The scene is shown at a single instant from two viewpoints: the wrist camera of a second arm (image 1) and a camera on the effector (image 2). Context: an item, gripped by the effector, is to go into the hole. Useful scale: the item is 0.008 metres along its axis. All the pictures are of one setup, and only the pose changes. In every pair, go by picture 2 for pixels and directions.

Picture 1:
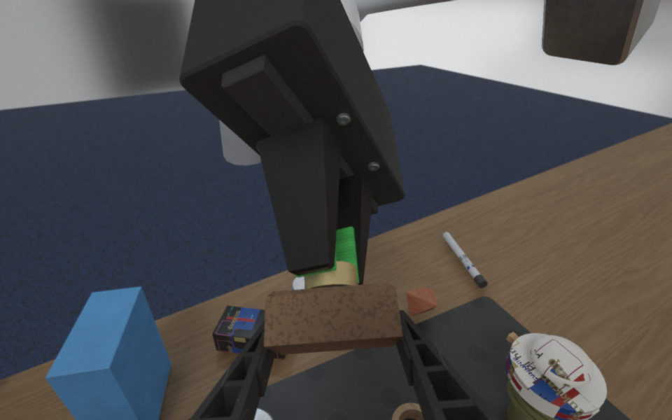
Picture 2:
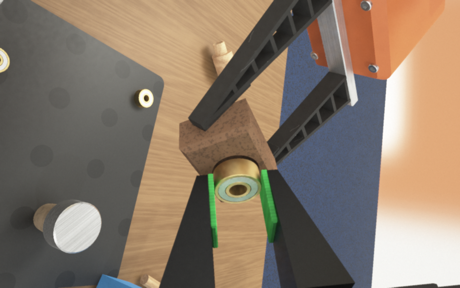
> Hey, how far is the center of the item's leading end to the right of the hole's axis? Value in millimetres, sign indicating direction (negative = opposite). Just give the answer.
0

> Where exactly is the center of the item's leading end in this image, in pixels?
(235, 173)

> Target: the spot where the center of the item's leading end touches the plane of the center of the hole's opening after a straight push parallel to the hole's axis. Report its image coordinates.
(235, 170)

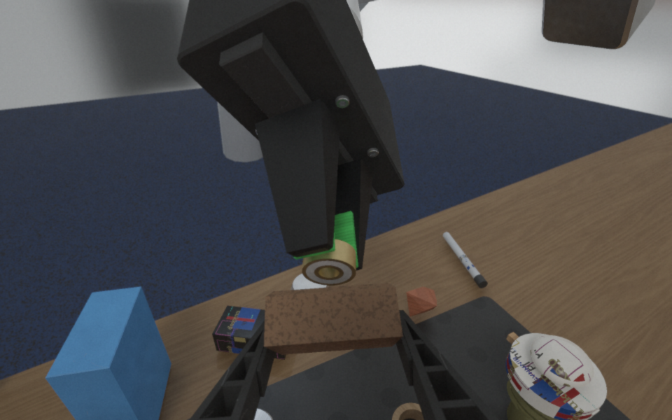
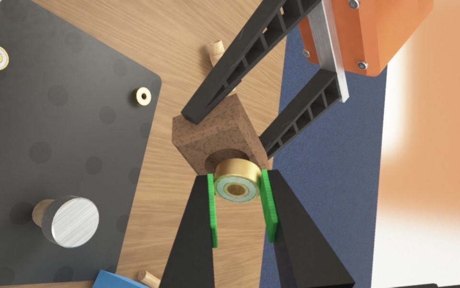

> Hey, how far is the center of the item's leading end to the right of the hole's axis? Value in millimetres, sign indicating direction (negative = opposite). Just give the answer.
4

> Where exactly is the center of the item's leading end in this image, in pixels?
(238, 173)

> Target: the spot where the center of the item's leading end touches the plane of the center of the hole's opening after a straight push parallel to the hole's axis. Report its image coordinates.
(236, 161)
